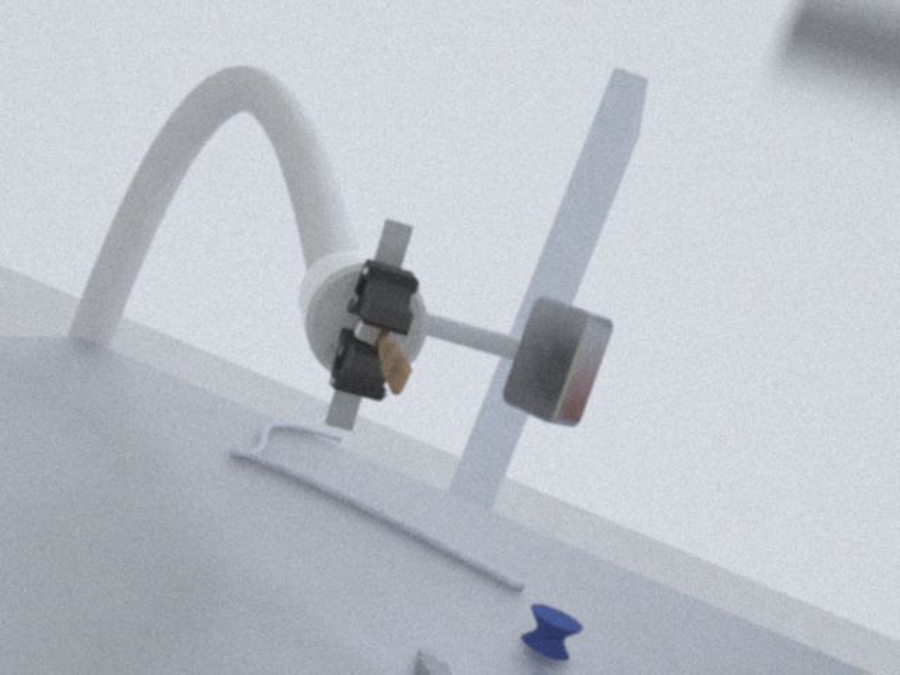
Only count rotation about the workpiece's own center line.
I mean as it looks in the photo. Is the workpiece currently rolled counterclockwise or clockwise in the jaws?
clockwise

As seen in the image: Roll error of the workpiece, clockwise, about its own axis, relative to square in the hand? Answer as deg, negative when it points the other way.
9

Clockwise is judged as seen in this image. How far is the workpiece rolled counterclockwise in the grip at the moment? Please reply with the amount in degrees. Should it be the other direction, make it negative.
-9

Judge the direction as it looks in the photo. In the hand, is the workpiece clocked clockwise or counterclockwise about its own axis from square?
clockwise
